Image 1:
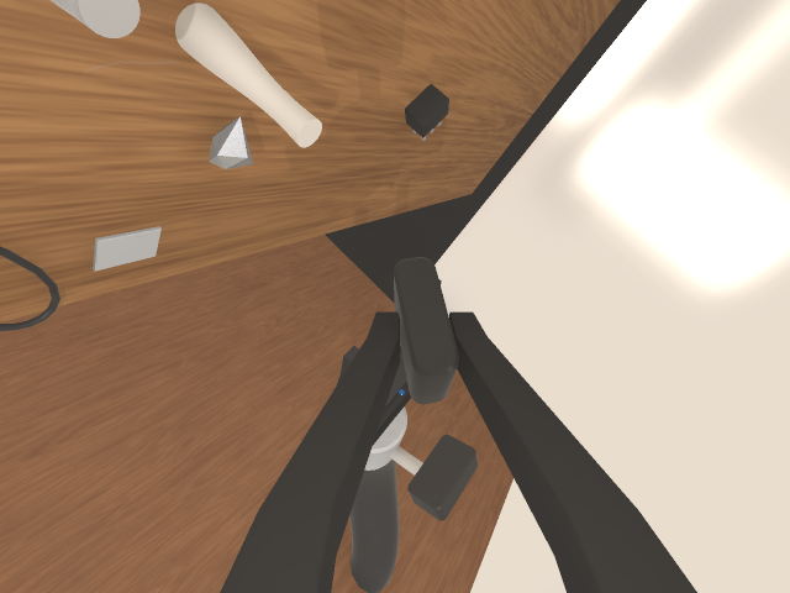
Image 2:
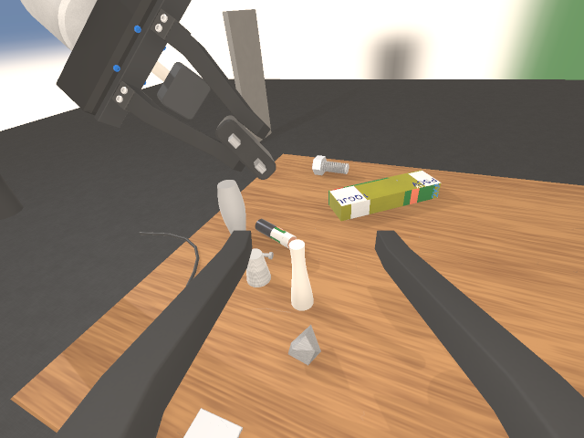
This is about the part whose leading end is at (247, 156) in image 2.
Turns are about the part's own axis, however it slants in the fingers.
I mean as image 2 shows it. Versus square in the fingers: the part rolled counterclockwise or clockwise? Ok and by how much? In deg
clockwise, 10°
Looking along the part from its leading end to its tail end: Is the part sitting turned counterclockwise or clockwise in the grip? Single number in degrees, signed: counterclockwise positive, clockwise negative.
-10
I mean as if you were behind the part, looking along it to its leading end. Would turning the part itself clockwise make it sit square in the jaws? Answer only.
yes
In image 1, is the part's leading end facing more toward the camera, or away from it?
away
